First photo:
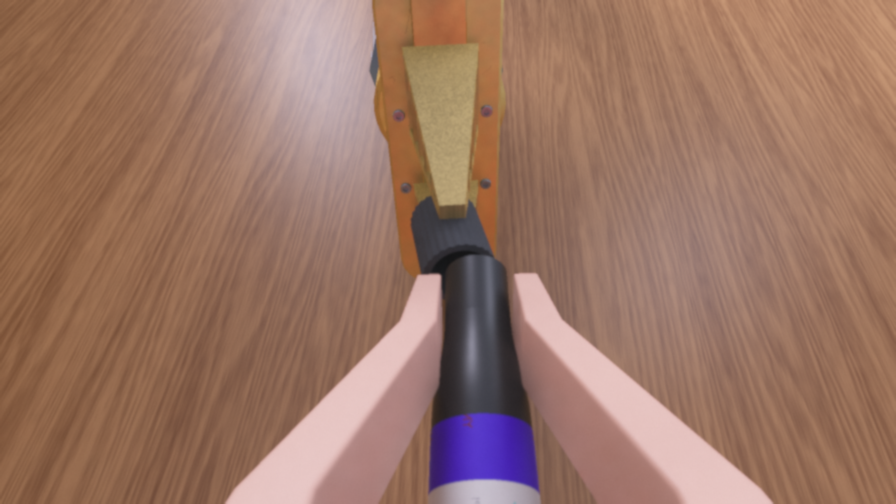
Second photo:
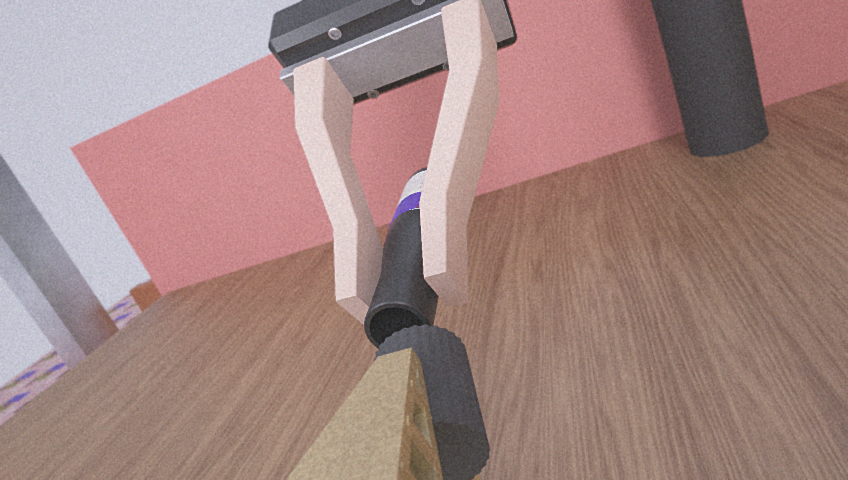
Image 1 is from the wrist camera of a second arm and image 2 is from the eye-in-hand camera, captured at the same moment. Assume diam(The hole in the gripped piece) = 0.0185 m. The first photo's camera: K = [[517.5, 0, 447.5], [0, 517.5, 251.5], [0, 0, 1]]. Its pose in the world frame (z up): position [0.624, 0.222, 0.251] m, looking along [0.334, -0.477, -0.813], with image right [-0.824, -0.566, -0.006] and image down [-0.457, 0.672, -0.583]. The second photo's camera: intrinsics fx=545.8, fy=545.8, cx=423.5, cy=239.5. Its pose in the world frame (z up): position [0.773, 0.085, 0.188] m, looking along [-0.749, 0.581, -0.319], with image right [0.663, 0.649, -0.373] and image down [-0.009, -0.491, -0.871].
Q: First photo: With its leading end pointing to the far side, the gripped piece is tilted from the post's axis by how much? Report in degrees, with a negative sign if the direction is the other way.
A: -8
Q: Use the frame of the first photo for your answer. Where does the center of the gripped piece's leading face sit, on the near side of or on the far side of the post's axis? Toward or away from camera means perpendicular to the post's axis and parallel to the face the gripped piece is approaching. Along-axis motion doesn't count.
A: far side
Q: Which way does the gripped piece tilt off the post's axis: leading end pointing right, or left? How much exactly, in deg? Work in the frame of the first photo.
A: right, 11°
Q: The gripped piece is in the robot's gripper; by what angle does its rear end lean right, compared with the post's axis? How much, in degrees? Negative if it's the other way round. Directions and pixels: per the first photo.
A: -11
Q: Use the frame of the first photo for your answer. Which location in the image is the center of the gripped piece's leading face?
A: (460, 273)
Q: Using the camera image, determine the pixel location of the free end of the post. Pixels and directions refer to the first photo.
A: (476, 274)
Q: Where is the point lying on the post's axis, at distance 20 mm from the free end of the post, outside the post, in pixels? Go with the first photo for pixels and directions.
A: (474, 224)
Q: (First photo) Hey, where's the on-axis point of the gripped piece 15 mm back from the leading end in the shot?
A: (450, 243)
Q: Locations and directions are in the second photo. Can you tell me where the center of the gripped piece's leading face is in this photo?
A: (420, 359)
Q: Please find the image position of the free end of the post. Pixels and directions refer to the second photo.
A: (397, 330)
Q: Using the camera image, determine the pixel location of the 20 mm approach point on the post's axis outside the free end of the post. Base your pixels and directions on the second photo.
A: (381, 386)
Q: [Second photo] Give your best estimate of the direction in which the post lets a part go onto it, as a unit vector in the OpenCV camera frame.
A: [0.13, -0.49, 0.86]
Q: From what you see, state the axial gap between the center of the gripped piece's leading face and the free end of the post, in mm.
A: 5.4 mm
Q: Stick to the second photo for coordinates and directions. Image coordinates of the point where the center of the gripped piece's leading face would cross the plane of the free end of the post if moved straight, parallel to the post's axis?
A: (423, 345)
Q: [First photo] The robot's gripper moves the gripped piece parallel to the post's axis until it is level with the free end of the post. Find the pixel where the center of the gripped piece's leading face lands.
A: (460, 288)
